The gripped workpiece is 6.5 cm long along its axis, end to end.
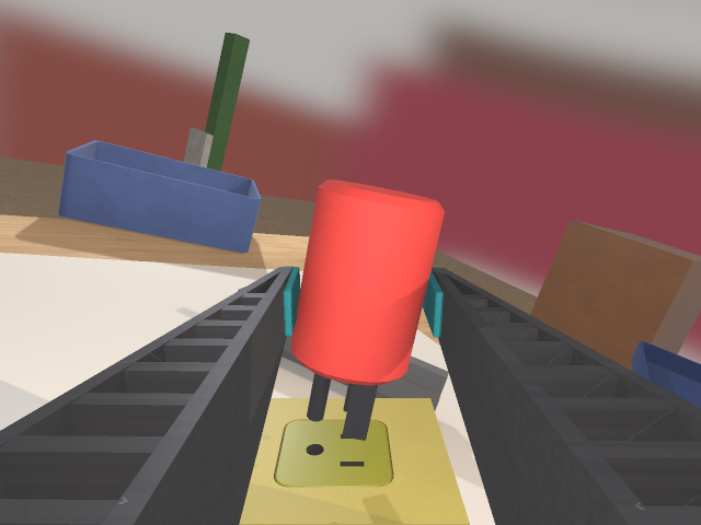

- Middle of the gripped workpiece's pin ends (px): (335, 421)

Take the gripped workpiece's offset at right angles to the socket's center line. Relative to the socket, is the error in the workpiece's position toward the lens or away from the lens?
Toward the lens

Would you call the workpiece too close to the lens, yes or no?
Yes
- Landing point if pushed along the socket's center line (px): (335, 462)
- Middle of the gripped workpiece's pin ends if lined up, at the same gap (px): (334, 409)
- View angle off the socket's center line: 52.7°
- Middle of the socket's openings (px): (334, 449)
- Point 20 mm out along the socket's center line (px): (334, 389)
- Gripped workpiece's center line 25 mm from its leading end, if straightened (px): (335, 338)
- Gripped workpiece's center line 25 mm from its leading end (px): (352, 338)

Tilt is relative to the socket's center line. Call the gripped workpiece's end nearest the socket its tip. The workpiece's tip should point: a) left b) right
b

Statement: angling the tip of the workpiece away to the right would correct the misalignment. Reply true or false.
true

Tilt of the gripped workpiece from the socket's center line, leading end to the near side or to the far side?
Near side
